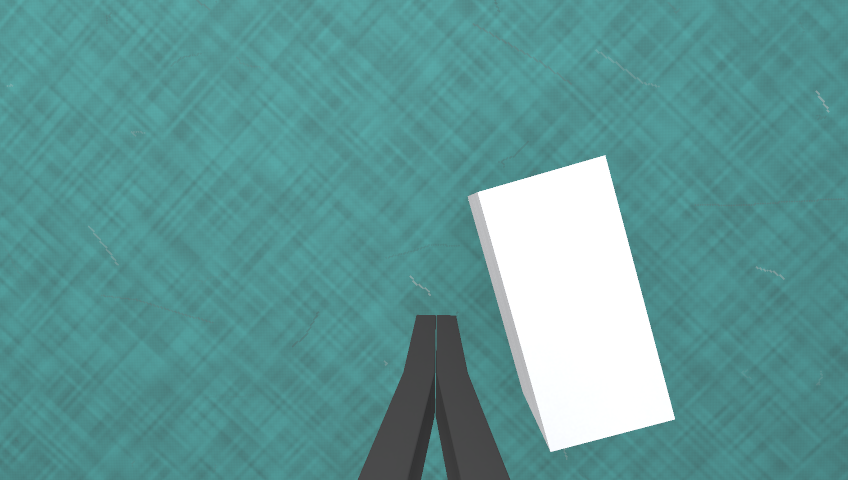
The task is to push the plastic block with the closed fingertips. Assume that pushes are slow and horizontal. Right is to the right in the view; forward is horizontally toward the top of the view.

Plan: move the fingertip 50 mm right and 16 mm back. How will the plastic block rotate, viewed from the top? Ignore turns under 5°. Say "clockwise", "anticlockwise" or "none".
anticlockwise

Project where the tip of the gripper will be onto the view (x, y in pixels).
(621, 396)

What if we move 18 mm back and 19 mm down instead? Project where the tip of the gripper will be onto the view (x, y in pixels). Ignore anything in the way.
(436, 376)

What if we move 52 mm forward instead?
(436, 141)

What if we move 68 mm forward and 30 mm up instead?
(436, 38)
